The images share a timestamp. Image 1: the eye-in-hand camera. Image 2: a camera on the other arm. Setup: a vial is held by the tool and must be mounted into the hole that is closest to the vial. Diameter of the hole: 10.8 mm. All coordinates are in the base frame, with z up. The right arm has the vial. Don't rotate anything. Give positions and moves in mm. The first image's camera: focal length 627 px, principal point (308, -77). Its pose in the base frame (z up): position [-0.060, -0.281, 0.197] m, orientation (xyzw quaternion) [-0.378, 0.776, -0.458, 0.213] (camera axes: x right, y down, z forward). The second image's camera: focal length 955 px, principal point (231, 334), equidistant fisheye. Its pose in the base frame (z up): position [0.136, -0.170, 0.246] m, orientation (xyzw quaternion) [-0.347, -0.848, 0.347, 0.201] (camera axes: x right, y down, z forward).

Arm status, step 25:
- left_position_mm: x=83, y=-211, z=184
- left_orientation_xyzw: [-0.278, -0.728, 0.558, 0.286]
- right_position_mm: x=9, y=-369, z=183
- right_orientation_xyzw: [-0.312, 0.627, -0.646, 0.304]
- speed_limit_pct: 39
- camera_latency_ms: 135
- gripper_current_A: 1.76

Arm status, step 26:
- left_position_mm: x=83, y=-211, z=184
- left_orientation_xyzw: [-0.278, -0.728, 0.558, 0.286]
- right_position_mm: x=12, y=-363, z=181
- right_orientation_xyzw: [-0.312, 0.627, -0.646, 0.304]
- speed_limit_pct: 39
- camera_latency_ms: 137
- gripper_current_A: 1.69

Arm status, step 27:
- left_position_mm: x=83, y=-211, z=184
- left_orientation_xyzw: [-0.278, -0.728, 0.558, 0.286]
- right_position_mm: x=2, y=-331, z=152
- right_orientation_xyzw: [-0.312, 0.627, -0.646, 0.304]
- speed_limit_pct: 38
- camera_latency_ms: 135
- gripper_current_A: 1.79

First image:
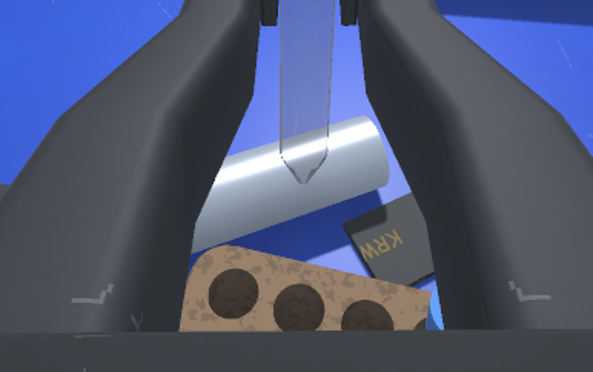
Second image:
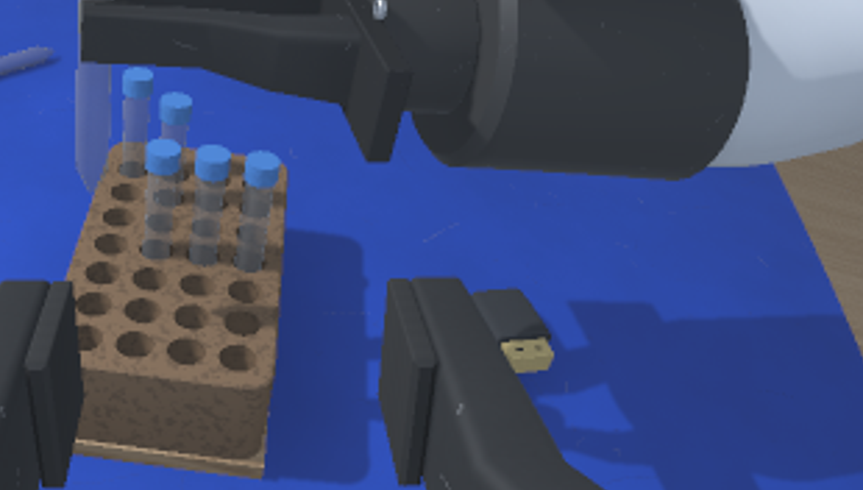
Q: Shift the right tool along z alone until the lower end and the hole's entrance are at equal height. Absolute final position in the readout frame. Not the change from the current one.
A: x=2, y=-331, z=112
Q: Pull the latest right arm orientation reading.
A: [-0.312, 0.627, -0.646, 0.304]
